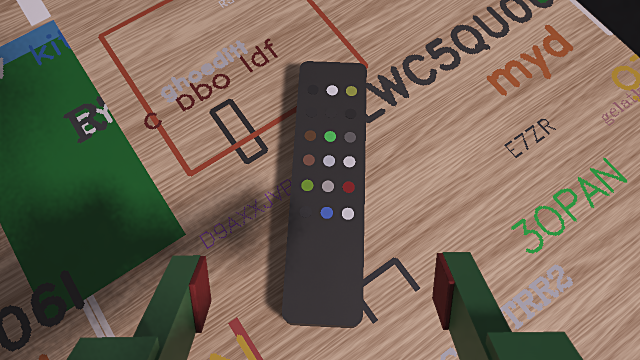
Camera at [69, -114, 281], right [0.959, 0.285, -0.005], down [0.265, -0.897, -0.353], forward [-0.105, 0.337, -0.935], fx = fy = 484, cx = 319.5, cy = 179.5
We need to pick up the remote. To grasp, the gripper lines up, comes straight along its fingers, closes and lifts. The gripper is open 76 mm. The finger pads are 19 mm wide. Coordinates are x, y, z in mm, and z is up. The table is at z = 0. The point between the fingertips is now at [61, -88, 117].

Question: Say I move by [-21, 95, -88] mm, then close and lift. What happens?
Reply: The fingers miss it, and close on air.

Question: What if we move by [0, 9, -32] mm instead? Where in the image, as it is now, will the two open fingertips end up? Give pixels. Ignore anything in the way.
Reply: [234, 270] and [421, 267]

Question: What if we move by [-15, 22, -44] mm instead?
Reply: [216, 237] and [388, 235]
